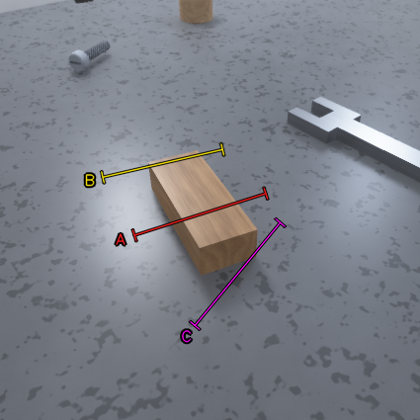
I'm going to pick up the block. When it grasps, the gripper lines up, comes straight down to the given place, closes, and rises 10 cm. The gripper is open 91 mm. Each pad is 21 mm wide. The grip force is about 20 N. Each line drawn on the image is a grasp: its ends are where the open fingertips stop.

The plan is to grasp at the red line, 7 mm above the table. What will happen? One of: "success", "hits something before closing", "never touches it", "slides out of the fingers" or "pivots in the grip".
success
